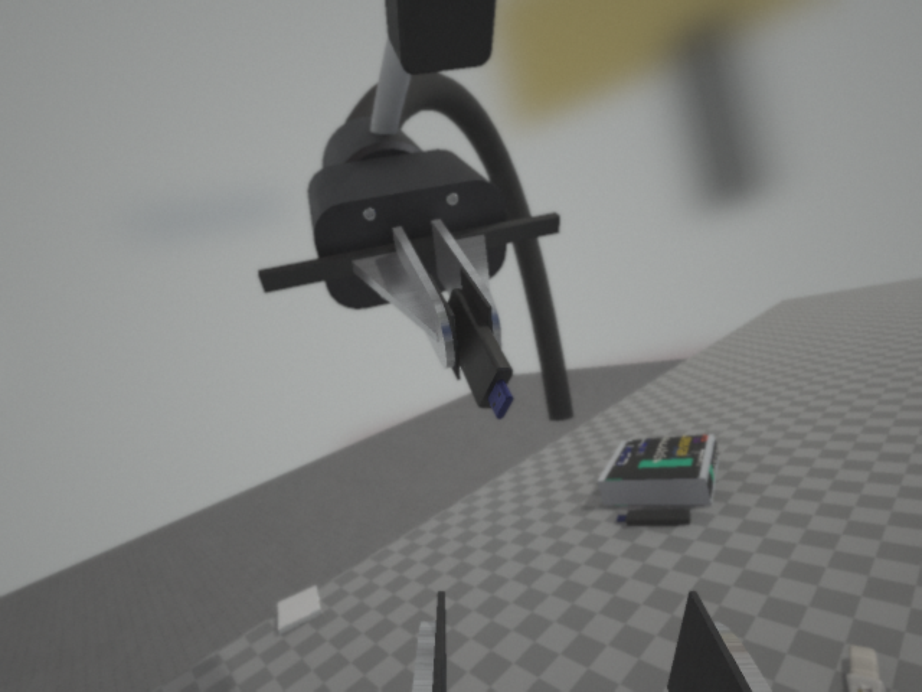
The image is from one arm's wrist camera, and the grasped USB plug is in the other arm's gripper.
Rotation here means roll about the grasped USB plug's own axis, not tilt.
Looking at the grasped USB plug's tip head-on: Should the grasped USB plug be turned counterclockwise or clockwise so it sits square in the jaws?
counterclockwise

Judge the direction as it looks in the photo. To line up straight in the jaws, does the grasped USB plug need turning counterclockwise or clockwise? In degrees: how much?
counterclockwise, 24°

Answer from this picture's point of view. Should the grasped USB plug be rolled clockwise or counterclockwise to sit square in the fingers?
counterclockwise

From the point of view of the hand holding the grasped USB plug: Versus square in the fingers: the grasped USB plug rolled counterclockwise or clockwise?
counterclockwise
